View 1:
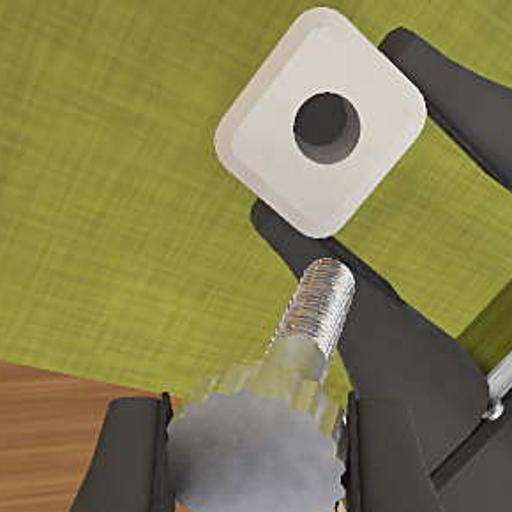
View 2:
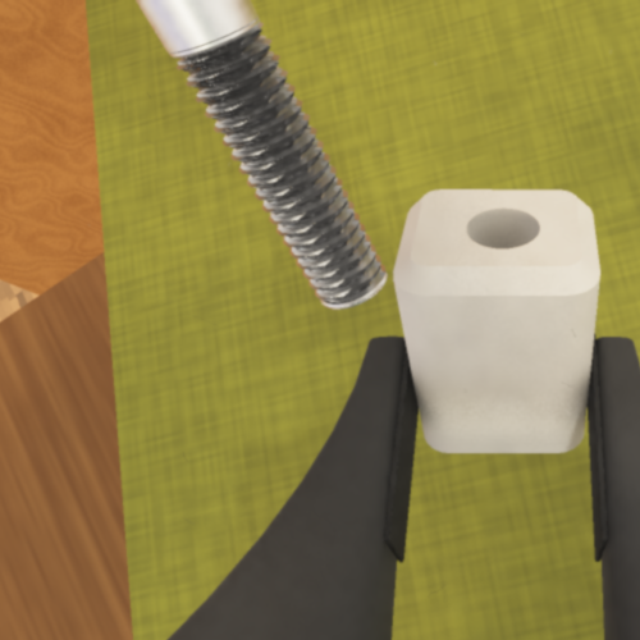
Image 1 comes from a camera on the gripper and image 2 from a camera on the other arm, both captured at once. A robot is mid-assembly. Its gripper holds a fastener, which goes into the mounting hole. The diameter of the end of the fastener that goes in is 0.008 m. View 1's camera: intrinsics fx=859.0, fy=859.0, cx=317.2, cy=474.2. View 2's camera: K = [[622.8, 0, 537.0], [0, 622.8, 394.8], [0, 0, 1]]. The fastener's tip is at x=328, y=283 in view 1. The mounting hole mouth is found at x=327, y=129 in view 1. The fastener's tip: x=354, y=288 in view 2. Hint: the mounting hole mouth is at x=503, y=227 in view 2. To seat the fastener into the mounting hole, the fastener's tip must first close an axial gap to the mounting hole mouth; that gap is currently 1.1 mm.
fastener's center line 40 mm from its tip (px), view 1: x=271, y=425
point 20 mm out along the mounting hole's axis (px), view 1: x=334, y=141
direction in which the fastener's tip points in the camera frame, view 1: [0.17, -0.57, 0.80]
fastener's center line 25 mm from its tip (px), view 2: x=218, y=41
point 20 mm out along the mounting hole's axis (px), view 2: x=497, y=56
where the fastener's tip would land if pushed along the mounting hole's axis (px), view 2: x=356, y=296
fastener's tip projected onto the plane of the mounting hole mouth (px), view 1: x=328, y=281
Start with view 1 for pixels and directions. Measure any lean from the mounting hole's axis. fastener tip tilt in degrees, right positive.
12
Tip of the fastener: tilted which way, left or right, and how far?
12° to the right
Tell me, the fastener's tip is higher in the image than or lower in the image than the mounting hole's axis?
lower
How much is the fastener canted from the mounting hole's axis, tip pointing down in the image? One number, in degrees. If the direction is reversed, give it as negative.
-10
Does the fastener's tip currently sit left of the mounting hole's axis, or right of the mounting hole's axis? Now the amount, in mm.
right, 0.3 mm
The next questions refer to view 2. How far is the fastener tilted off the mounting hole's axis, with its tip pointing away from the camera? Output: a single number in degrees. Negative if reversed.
-5
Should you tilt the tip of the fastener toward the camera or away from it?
away
